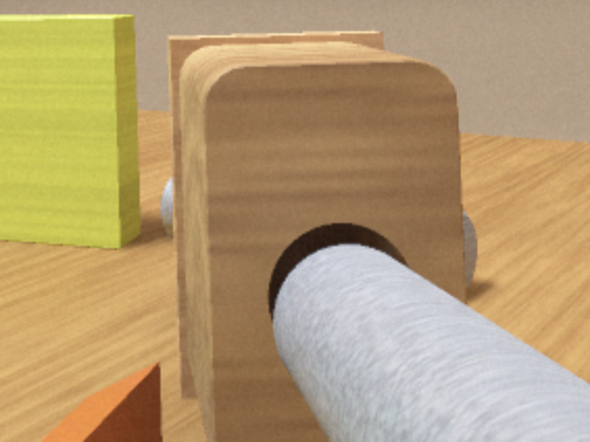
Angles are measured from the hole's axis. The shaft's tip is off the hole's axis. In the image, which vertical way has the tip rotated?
Down
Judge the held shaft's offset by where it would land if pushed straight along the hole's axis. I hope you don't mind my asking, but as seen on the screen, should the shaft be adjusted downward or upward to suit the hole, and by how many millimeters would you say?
Upward, 1 mm
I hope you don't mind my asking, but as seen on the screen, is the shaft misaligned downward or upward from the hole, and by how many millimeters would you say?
Downward, 1 mm
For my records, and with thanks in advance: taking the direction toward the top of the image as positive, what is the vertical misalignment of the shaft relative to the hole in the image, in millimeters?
-1 mm
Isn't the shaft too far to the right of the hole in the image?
No
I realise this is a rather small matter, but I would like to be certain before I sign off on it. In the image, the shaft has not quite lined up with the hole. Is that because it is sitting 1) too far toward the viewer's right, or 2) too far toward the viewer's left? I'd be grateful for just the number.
2
